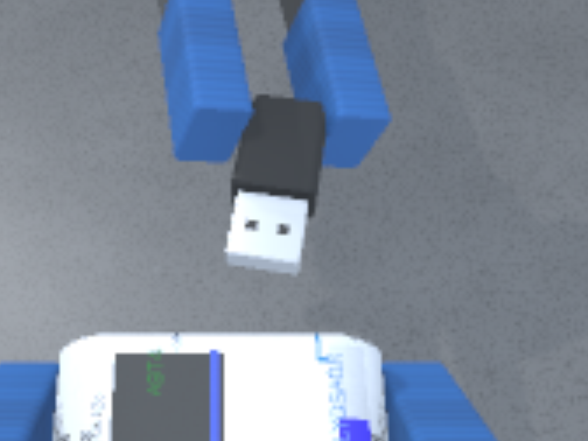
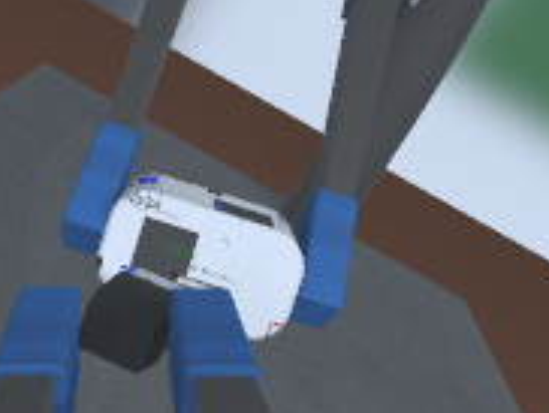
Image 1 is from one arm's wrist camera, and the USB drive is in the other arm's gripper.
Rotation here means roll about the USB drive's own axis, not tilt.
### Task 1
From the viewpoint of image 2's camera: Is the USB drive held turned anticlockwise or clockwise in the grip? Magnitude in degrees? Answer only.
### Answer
18.2° clockwise
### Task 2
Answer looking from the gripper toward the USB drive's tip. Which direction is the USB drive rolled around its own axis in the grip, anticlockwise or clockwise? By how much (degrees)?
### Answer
18.2° clockwise
